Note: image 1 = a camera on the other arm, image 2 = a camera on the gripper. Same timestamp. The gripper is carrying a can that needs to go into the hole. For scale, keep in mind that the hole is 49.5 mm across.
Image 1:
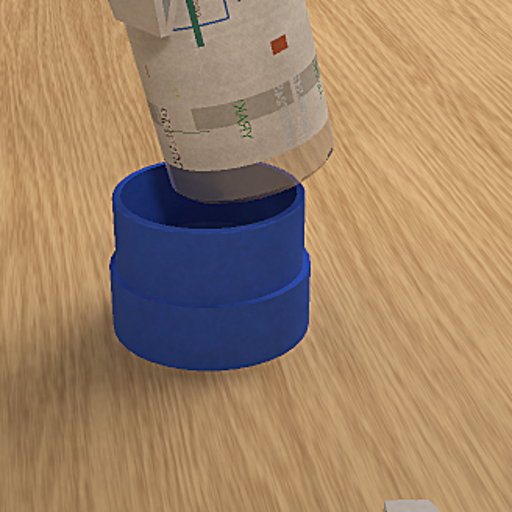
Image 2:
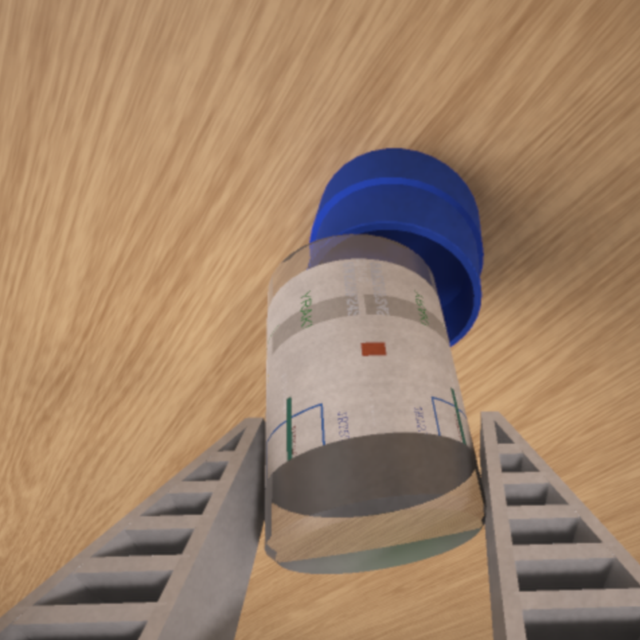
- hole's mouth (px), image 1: (208, 191)
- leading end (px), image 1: (253, 166)
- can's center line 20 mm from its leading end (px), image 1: (236, 99)
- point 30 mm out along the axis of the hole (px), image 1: (206, 86)
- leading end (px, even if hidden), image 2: (354, 294)
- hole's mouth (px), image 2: (394, 301)
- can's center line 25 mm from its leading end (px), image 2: (362, 364)
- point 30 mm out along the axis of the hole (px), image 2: (388, 372)
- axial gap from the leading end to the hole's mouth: 6 mm
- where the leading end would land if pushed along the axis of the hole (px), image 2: (356, 281)
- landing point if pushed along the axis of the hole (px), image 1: (253, 186)
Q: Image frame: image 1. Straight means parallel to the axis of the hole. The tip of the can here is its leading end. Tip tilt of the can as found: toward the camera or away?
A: As found, the tip is tilted 2° away from the camera.
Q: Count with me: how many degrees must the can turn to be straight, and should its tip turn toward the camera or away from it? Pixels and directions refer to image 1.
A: 2 degrees, toward the camera.
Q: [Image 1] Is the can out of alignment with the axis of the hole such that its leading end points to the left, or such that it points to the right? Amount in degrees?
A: right, 13°
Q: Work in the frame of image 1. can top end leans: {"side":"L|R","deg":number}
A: {"side":"L","deg":13}
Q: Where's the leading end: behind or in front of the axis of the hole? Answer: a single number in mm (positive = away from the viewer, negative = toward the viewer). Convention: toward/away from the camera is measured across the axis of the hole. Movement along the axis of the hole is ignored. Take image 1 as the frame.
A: 3
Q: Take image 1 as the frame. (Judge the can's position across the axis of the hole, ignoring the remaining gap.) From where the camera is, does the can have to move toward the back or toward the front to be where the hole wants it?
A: front
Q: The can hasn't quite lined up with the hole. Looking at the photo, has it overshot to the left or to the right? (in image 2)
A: It has overshot to the left.
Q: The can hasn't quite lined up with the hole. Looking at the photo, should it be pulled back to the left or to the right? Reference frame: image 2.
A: It should be pulled back to the right.
